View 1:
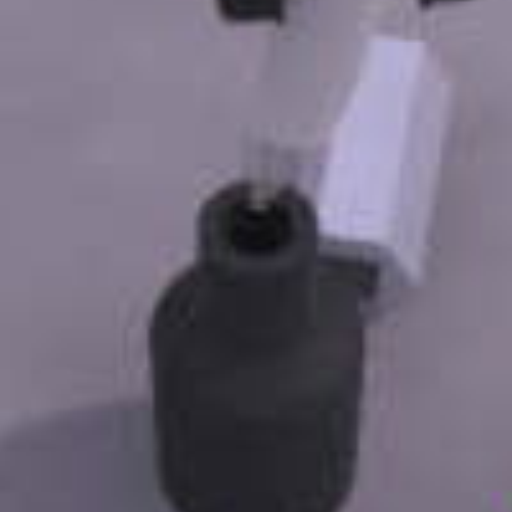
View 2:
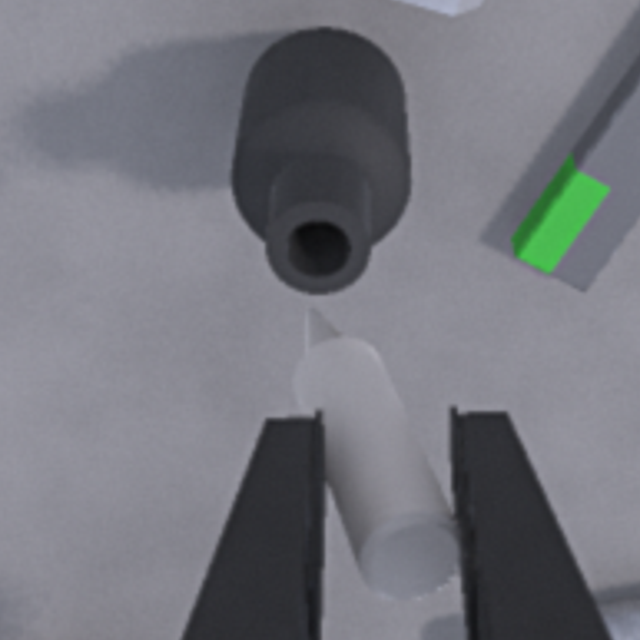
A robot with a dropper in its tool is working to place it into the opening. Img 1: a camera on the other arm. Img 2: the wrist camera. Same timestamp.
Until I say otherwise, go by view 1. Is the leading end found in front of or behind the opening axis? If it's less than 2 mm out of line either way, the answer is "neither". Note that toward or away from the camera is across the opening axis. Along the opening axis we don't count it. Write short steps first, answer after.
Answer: View 1: leading end at [256, 205], opening at [257, 226]
View 2: leading end at [311, 313], opening at [318, 249]
Let g be the gap along the axis, d the offset away from view 1's camera, and s the offset to the right in view 1
s ≈ -0.2 mm
In view 1 it looks 2.6 mm out along the axis: 0.63 g + 0.78 d = 2.6
In view 2 it looks 9.1 mm out along the axis: 0.48 g - 0.88 d + 0.06 s = 9.1
Solving: g = 10.1 mm, d = -4.8 mm
Final answer: In front
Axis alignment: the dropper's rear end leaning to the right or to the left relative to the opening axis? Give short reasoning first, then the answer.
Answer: Leading end at [256, 205]
30 mm back along its center line: [319, 30]
If it were straight, that would be at [257, 31]
The difference has a component of 62.0 px to the right
At about 9.05 px/mm, that's 62.0 / 9.05 = 6.9 mm
Its rear end leans asin(6.9 / 30) = 13° that way, so its leading end points to the left
Final answer: Right
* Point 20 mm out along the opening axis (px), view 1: [258, 120]
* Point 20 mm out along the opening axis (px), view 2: [315, 320]
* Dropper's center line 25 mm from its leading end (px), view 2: [352, 411]
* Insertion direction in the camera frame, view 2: [0.01, -0.37, 0.93]
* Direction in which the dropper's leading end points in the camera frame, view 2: [-0.22, -0.35, 0.91]
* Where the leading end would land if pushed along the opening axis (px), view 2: [313, 277]
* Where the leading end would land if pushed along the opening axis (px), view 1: [256, 256]
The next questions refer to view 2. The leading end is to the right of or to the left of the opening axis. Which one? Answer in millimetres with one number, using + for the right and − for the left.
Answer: -0.5
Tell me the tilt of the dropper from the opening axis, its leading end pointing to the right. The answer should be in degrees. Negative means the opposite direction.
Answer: -13
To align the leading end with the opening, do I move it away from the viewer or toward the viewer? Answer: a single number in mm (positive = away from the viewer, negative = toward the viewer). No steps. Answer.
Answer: -4.8
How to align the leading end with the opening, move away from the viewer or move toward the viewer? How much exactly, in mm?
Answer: 4.8 mm toward
